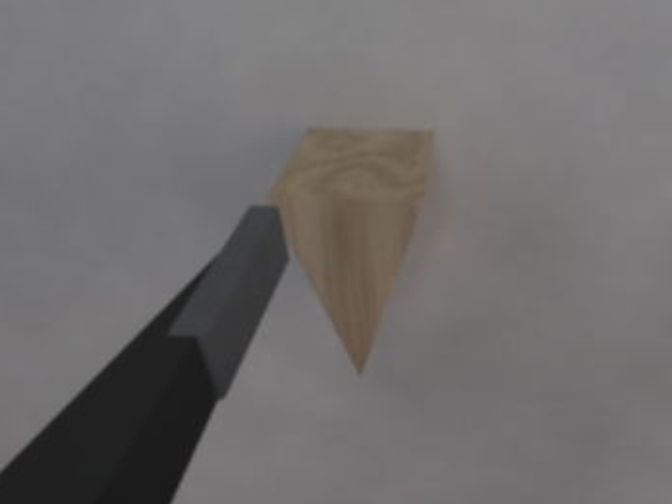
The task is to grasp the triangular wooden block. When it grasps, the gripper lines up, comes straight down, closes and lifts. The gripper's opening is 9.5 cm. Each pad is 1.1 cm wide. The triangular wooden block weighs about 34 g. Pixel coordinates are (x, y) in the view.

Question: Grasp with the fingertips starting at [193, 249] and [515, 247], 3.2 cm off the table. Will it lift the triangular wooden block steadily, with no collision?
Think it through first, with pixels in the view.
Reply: Way in: clear.
The fingers overlap it by 0.6 cm from their tips.
Width at the pads: 3.1 cm
Once gripped, the pads press on it about 15° from head-on.
Weight: about 34 g
Center of mass: [364, 222], 0.1 cm horizontally from the middle of where it's gripped
The pads can hold that.
Answer: Yes.
